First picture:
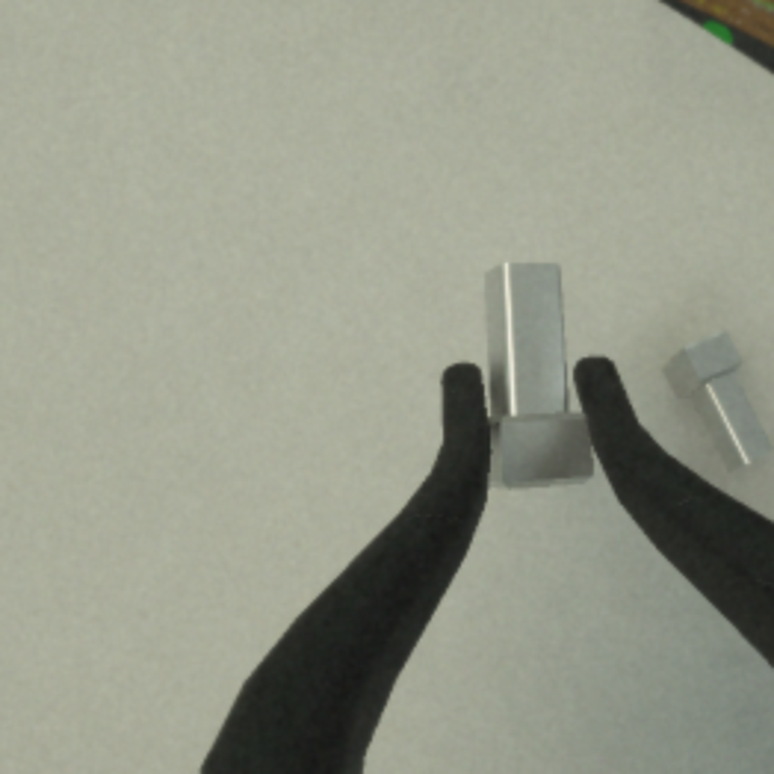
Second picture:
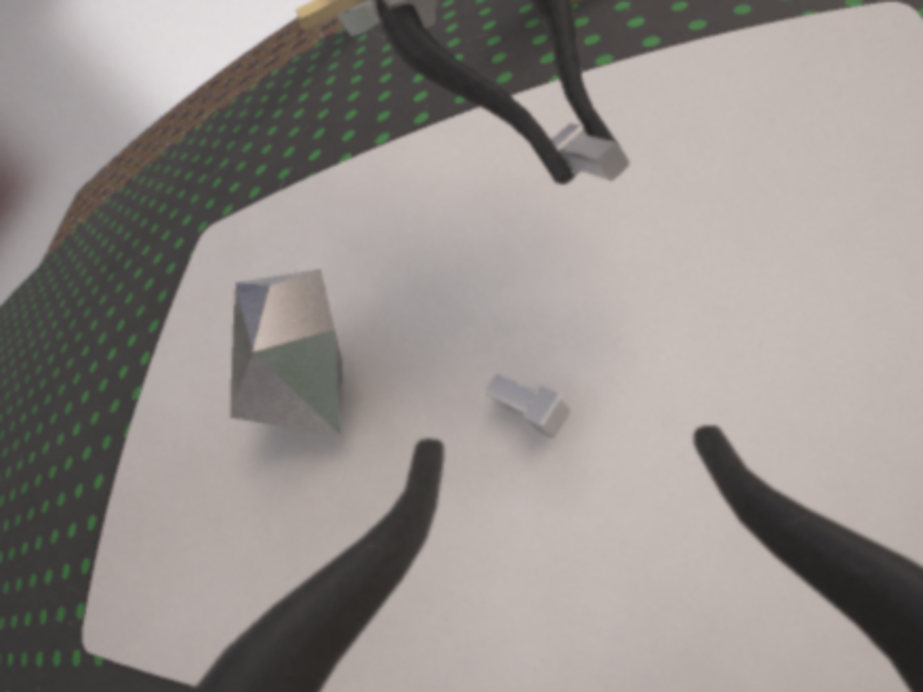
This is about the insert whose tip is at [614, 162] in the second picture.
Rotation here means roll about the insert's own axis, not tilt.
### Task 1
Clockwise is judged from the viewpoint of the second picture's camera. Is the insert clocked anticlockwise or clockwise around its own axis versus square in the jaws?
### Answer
Anticlockwise

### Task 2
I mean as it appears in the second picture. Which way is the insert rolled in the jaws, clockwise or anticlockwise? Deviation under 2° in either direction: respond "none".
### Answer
Anticlockwise

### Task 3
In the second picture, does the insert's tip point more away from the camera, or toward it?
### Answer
Toward

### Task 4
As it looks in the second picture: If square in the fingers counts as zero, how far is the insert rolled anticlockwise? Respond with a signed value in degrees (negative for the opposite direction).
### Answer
15
